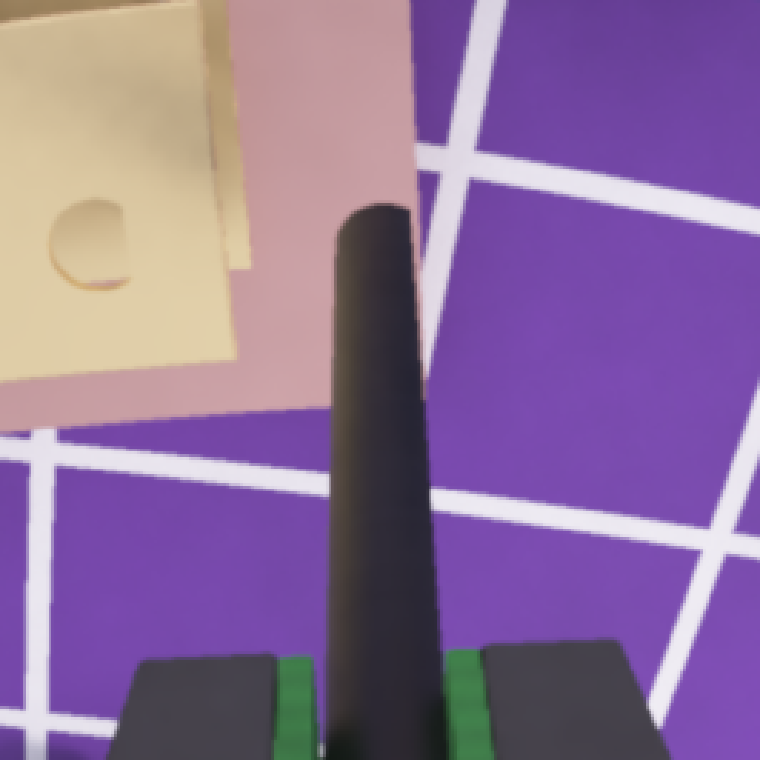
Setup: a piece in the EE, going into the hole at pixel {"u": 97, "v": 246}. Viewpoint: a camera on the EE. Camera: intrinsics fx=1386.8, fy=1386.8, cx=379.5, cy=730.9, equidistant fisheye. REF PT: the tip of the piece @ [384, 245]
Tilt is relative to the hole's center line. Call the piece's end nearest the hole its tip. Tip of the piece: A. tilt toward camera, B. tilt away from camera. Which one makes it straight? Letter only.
B
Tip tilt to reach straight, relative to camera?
7° away from the camera.
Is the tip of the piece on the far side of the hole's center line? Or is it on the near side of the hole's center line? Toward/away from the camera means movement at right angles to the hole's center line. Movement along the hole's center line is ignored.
near side
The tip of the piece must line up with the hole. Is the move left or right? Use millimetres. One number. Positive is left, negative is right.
31
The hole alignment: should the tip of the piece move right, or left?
left
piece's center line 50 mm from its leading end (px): [394, 543]
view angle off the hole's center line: 22 degrees
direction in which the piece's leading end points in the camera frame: [-0.01, -0.73, 0.68]
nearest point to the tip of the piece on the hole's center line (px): [87, 267]
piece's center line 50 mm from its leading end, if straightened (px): [403, 477]
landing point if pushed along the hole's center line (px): [382, 224]
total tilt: 7 degrees
